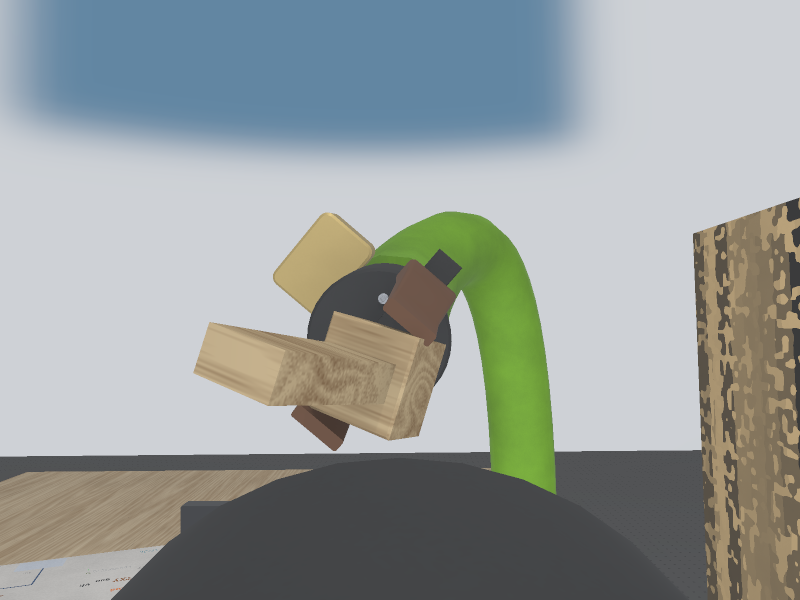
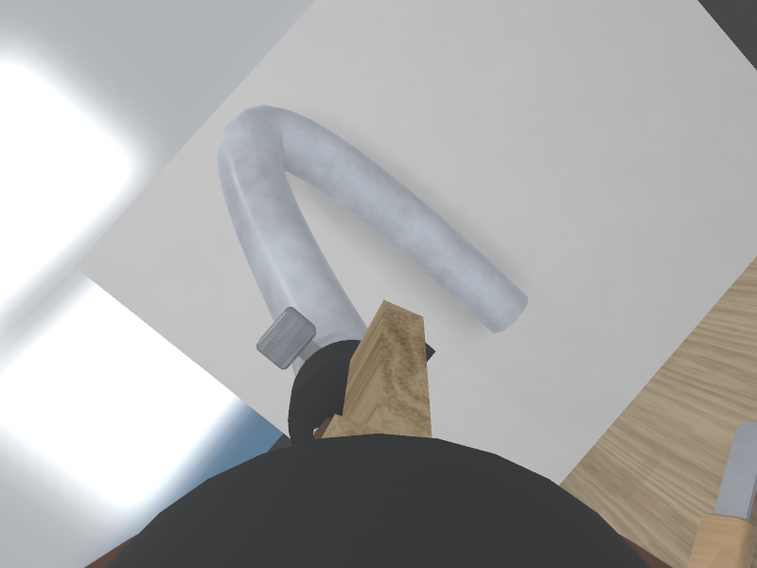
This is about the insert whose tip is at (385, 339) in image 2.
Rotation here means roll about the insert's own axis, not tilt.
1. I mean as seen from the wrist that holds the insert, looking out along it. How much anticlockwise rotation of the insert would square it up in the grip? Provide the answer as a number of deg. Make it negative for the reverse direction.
25
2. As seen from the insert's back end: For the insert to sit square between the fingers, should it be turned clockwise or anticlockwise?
Anticlockwise
